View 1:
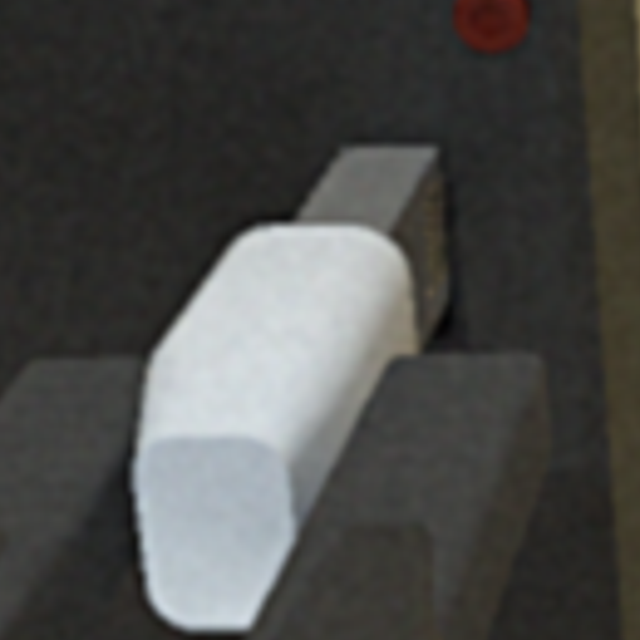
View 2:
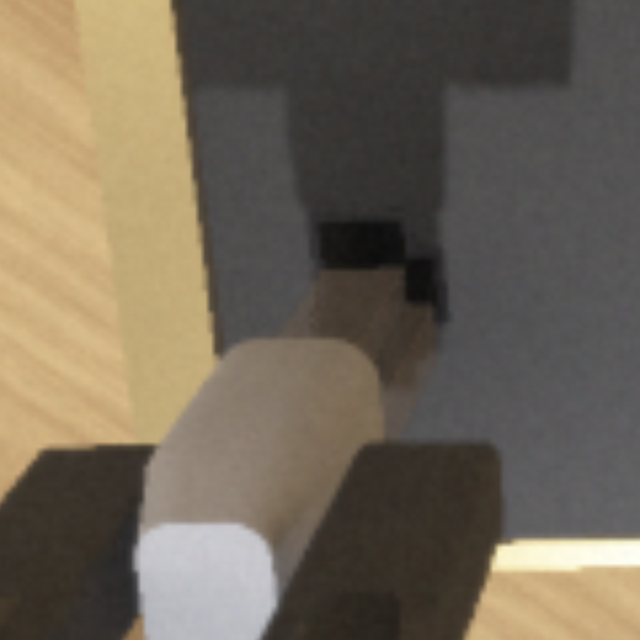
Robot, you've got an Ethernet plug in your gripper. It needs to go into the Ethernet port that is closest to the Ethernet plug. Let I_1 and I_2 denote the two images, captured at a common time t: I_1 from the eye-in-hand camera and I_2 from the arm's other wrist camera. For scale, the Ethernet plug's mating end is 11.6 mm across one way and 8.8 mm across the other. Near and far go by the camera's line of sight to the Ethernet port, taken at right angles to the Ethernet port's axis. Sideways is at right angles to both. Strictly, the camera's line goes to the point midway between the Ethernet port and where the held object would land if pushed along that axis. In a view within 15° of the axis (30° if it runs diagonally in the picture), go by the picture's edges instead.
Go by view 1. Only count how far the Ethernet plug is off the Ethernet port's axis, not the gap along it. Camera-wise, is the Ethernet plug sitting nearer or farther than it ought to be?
nearer
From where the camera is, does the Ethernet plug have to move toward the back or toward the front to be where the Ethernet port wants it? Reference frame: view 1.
back
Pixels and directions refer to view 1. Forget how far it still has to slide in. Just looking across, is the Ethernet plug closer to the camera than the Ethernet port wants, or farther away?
closer
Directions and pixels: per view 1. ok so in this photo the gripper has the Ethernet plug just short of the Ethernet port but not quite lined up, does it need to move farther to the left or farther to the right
farther to the right
